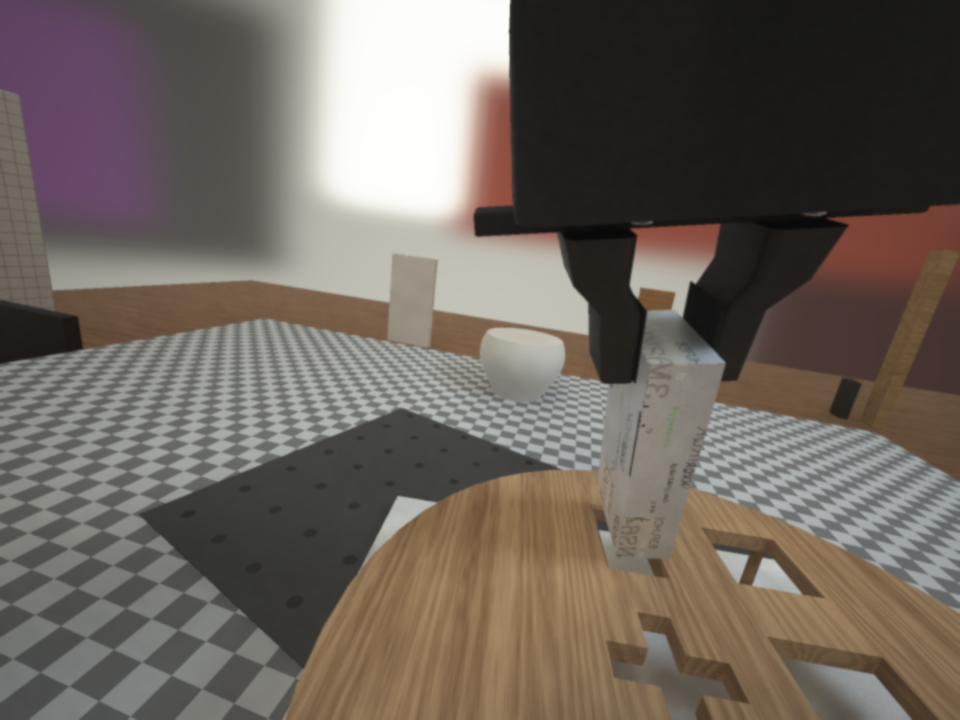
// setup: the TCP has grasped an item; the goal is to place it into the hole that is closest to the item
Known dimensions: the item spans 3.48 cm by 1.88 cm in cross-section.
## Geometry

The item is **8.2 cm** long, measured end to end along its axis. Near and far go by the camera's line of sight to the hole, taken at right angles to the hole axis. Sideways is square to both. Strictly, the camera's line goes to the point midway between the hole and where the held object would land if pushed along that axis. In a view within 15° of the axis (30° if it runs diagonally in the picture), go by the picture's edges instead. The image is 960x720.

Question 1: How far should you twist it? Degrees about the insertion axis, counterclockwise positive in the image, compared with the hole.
-3

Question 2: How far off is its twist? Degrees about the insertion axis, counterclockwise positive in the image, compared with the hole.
+3

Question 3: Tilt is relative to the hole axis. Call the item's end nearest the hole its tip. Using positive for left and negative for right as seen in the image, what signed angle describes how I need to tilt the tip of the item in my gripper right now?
2°

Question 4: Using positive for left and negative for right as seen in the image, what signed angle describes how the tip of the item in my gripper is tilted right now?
-2°

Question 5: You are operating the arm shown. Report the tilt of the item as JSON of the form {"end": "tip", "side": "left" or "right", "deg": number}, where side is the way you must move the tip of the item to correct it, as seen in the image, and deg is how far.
{"end": "tip", "side": "left", "deg": 2}

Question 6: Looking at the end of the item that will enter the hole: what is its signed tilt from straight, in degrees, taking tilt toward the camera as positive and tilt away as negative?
-18°
